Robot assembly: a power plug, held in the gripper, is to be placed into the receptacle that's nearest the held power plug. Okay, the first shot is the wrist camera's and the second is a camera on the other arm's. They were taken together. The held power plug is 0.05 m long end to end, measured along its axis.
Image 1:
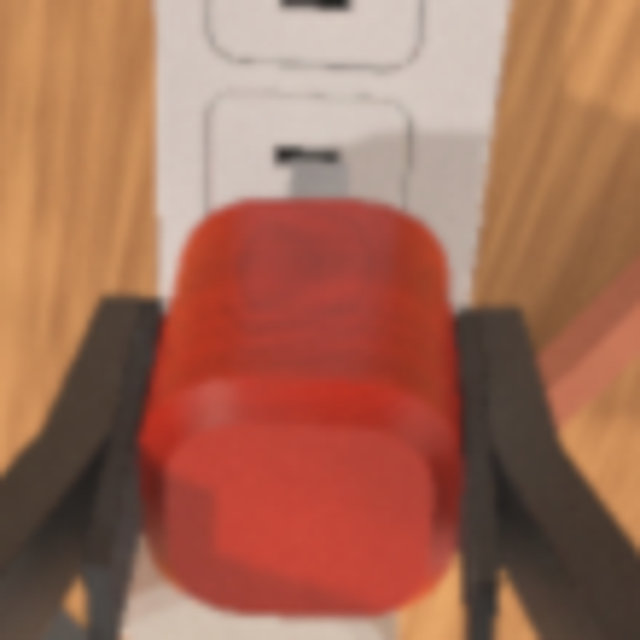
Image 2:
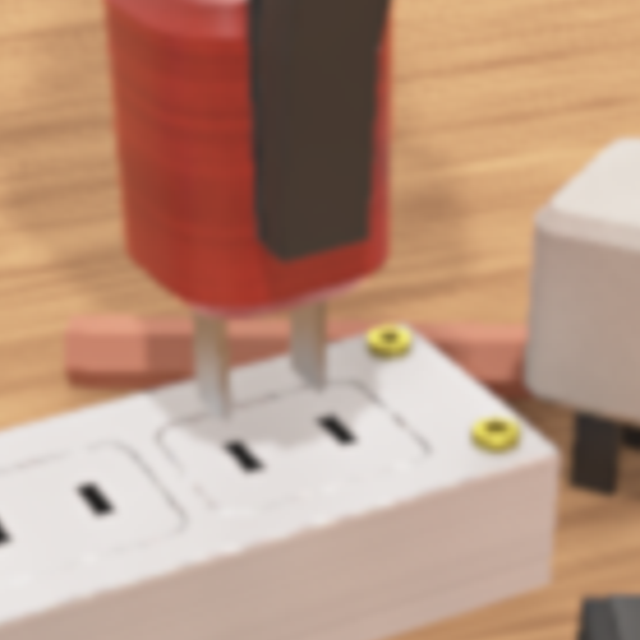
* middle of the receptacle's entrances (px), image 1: (305, 206)
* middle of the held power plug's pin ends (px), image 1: (319, 216)
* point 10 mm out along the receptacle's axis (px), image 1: (300, 252)
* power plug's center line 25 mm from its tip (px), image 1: (310, 349)
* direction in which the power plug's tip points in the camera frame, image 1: [0.04, -0.59, 0.81]
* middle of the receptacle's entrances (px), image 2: (290, 443)
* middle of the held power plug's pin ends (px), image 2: (262, 395)
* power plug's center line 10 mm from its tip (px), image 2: (259, 319)
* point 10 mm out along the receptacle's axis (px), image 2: (288, 369)
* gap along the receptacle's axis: 6 mm
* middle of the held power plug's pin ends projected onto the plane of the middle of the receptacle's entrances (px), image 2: (264, 442)
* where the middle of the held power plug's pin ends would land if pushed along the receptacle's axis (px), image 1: (322, 186)
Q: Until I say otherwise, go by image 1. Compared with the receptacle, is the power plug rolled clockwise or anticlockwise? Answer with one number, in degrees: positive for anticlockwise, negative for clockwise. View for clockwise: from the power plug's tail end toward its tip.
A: 2
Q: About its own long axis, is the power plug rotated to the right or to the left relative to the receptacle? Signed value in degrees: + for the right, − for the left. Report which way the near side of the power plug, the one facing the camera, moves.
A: -2
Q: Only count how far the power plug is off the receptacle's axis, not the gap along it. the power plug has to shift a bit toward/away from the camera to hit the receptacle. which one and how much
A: away, 3 mm
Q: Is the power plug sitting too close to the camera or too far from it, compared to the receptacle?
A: Too close
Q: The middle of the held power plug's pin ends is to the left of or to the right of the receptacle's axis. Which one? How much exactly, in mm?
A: 2 mm right
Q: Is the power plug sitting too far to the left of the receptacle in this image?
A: No
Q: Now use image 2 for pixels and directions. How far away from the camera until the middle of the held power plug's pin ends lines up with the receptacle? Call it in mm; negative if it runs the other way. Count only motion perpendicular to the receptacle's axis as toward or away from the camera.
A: -1
